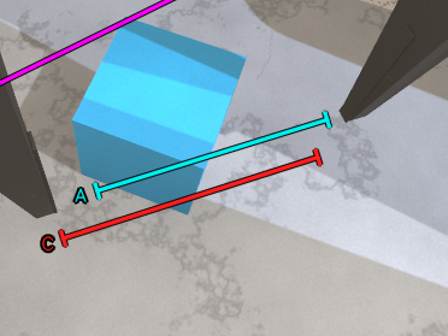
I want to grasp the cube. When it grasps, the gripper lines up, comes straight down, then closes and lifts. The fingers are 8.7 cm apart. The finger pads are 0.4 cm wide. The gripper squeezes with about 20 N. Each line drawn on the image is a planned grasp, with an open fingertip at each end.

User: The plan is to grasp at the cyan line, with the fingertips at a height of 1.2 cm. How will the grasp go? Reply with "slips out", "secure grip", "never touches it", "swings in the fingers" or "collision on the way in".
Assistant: slips out
